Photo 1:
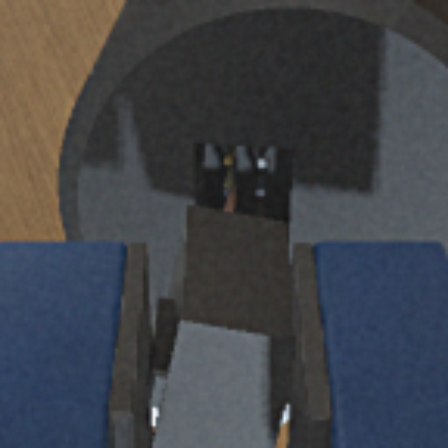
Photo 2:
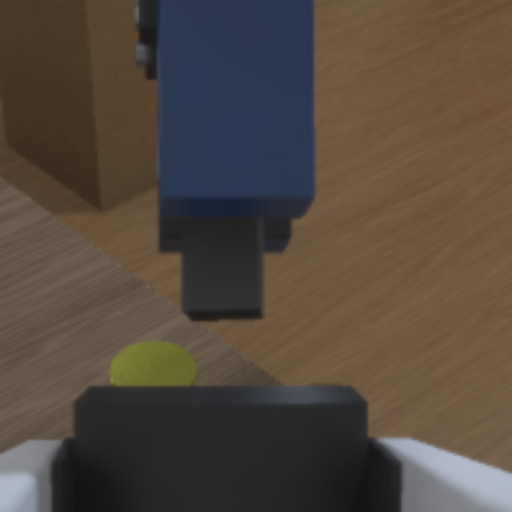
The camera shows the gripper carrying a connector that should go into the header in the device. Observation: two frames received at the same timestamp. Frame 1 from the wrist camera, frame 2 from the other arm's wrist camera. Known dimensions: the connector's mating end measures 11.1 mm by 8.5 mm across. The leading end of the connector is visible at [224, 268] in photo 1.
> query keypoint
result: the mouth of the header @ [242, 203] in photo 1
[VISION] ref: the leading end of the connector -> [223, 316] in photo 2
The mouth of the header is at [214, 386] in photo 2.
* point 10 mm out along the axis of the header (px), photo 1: [232, 254]
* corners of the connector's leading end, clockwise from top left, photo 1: [187, 202], [286, 220], [258, 331], [163, 314]
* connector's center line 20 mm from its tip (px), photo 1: [224, 396]
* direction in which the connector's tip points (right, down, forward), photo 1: [0.01, -0.48, 0.88]
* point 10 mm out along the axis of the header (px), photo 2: [214, 317]
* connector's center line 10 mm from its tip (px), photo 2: [223, 248]
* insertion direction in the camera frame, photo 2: [0.00, 1.00, 0.02]
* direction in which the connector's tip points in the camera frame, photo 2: [0.00, 1.00, -0.08]
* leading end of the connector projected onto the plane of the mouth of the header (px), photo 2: [223, 385]
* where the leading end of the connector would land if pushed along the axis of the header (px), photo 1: [234, 216]
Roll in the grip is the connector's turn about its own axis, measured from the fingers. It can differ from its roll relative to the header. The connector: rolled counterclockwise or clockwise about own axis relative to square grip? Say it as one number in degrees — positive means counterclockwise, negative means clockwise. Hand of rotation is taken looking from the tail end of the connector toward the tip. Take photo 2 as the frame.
-11.6
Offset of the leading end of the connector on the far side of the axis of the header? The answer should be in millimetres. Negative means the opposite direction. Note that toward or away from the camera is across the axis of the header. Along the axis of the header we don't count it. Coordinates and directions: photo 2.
-0.6
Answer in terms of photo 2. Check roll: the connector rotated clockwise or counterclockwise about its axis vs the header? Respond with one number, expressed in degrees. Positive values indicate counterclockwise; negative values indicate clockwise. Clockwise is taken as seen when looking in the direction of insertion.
-10.5
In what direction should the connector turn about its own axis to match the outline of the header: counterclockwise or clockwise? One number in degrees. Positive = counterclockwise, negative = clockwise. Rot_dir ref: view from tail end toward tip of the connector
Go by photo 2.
+10.5
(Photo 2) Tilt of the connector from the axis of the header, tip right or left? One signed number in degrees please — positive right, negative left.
+0.3
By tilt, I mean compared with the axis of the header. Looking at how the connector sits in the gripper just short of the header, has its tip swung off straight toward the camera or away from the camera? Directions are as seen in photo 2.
Its tip has swung 5.8° toward the camera.
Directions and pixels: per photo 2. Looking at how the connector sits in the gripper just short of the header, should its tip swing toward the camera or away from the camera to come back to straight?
Its tip should swing 5.8° away from the camera.
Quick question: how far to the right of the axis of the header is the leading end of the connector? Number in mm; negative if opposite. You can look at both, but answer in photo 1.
-0.4
